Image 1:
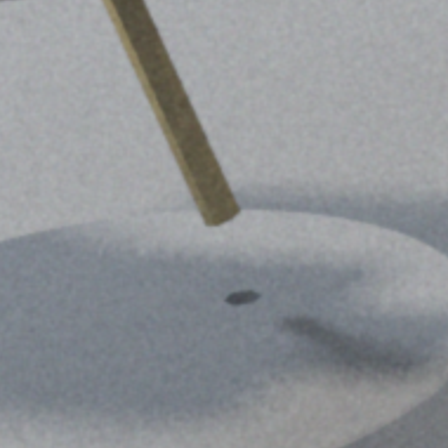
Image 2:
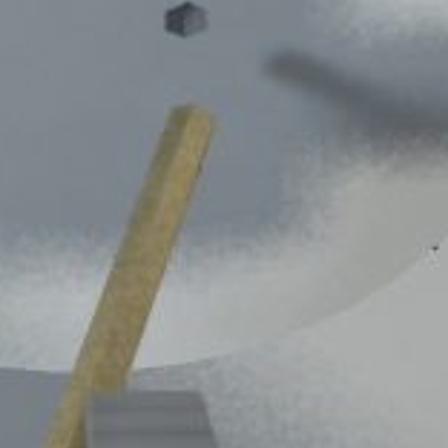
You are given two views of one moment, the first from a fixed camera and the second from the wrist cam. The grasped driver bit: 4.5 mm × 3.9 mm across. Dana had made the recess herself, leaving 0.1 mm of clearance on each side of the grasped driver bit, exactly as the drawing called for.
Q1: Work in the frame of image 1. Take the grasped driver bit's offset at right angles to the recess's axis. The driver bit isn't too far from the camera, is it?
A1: No, it isn't.

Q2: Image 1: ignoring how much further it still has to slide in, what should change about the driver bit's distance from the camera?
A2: make it farther

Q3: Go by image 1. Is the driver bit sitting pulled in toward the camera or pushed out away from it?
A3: Pulled in toward the camera, 1.6 mm.

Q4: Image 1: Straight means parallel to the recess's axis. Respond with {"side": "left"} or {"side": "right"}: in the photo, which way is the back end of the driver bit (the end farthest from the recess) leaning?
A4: {"side": "left"}

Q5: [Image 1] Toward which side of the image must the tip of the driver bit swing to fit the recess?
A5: Left

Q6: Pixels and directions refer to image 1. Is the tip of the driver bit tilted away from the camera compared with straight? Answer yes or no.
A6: no

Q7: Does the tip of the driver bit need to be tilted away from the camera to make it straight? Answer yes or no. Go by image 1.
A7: yes

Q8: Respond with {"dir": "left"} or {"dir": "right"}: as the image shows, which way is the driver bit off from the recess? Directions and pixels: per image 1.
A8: {"dir": "left"}

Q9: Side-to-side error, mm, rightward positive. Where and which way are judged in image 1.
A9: -0.9 mm

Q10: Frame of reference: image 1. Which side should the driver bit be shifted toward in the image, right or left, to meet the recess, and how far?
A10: Right, 0.9 mm
